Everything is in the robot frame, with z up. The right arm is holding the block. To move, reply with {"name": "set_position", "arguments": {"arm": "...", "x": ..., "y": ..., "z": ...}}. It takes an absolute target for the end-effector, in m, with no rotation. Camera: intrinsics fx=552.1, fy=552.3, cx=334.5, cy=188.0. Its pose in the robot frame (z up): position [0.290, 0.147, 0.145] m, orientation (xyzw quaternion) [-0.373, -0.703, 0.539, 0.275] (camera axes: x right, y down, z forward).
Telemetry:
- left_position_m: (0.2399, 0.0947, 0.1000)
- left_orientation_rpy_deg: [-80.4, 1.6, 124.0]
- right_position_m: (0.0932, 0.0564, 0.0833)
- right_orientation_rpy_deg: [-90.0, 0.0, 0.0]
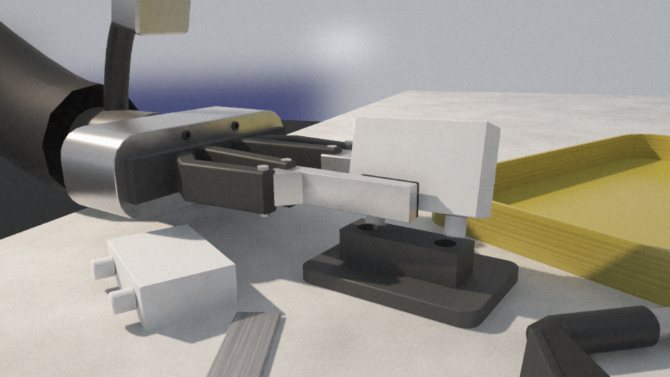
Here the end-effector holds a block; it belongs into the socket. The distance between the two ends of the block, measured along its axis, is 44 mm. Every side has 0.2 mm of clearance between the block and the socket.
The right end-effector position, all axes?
(0.0932, 0.0564, 0.0833)
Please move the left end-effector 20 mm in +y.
{"name": "set_position", "arguments": {"arm": "left", "x": 0.2399, "y": 0.1147, "z": 0.1000}}
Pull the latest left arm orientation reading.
[-80.4, 1.6, 124.0]
